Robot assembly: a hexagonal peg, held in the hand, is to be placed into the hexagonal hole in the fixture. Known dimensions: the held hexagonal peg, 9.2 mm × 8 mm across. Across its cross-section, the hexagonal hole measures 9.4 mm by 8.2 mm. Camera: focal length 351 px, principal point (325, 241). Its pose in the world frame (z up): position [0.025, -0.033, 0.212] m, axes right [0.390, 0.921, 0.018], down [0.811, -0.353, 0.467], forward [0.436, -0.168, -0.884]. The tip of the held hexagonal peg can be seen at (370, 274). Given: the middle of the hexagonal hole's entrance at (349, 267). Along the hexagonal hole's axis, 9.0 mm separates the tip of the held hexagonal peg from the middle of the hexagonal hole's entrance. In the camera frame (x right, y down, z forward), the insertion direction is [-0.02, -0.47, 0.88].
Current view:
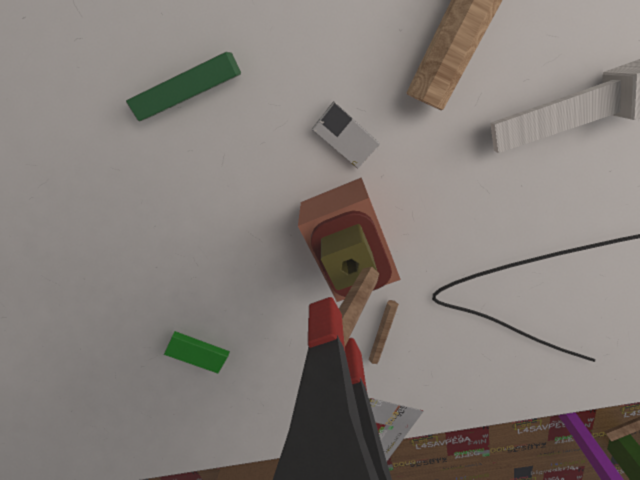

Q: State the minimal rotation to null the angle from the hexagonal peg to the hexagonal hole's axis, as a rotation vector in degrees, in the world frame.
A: [-19, 13, 0]
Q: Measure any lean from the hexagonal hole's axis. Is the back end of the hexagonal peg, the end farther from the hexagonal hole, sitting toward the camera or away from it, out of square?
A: Toward the camera
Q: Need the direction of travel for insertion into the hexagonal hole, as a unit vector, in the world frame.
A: [0.00, 0.00, -1.00]
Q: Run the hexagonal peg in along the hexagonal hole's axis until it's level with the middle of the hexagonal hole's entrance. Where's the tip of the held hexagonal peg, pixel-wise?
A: (367, 264)
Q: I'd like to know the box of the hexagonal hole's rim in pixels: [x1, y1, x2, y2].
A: [341, 259, 358, 274]
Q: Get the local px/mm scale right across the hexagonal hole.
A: 2.0
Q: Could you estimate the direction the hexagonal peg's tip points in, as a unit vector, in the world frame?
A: [0.21, 0.32, -0.92]
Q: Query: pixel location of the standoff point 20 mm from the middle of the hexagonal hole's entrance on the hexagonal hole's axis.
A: (353, 290)
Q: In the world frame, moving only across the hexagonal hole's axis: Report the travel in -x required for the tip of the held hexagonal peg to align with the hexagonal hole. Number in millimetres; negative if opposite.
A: 2
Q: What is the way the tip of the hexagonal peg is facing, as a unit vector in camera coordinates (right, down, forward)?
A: [0.36, -0.37, 0.86]
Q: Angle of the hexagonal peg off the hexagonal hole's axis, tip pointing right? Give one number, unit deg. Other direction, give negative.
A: 21
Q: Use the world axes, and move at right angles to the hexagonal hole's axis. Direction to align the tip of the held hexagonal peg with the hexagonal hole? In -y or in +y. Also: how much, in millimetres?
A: 9 mm -y
